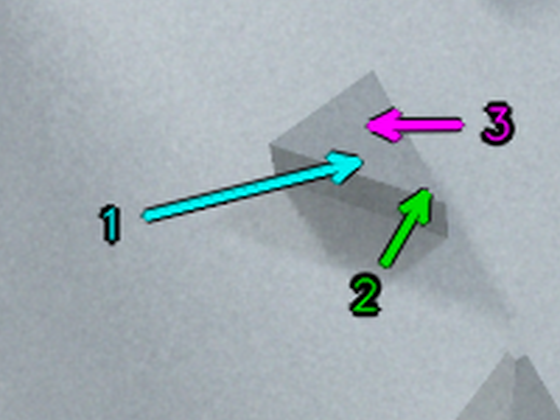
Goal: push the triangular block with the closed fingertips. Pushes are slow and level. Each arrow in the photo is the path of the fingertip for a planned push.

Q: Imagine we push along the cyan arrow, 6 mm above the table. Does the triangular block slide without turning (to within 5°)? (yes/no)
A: no
